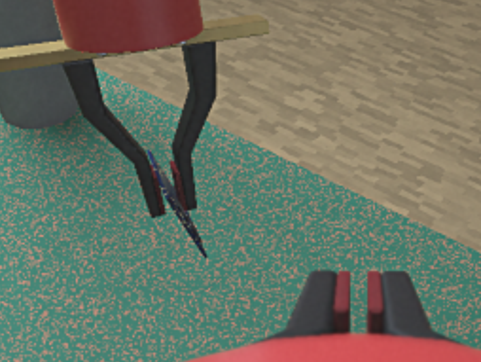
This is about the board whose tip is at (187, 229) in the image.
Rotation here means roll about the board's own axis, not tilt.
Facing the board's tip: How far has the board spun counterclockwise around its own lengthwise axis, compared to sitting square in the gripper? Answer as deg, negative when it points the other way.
19.9
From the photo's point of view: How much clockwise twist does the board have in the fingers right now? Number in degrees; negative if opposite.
-19.9
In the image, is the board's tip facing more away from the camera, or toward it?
toward
